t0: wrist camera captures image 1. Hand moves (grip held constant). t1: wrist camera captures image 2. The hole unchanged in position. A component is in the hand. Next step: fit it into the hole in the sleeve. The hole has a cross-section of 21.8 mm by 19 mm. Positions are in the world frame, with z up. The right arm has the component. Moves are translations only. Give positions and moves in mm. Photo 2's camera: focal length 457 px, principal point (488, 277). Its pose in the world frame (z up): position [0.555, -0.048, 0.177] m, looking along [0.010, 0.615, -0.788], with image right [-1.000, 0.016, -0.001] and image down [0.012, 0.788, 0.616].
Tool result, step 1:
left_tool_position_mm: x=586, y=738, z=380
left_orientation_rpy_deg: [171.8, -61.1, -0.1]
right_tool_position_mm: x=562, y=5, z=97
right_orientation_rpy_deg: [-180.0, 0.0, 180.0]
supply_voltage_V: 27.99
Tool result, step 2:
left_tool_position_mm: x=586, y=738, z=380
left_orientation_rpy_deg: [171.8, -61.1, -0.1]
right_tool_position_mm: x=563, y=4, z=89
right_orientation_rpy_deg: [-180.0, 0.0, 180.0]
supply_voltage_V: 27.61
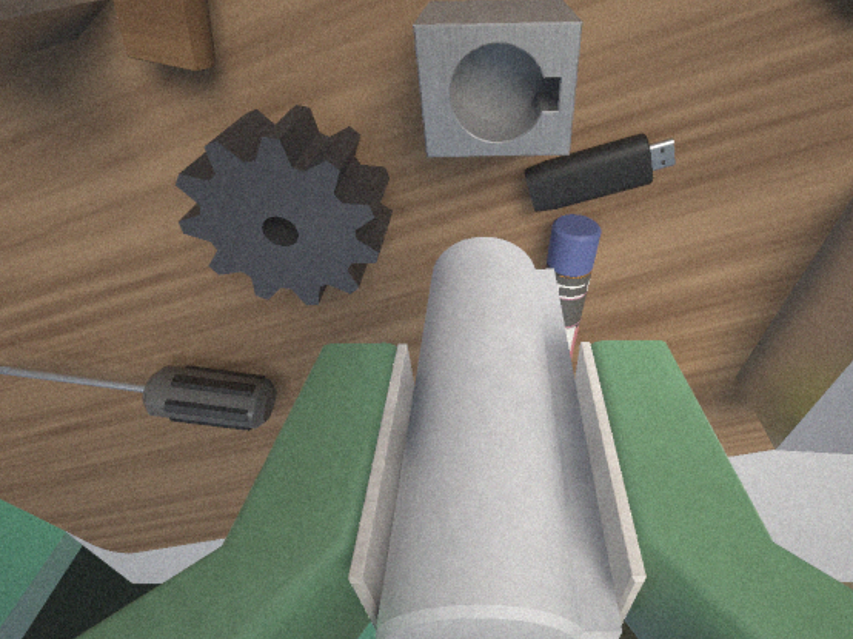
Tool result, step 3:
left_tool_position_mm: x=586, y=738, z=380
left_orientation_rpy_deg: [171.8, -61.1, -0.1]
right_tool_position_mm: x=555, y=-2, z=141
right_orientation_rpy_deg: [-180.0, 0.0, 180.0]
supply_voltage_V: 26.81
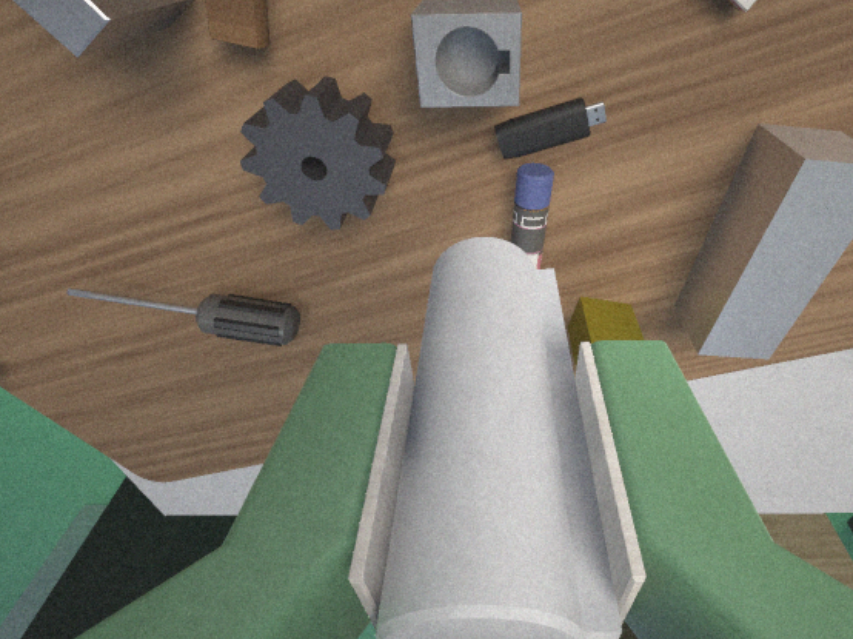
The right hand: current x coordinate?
555

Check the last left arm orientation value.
[171.8, -61.1, -0.1]

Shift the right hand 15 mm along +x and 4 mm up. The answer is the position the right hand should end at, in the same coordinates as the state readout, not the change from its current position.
x=570, y=-2, z=145
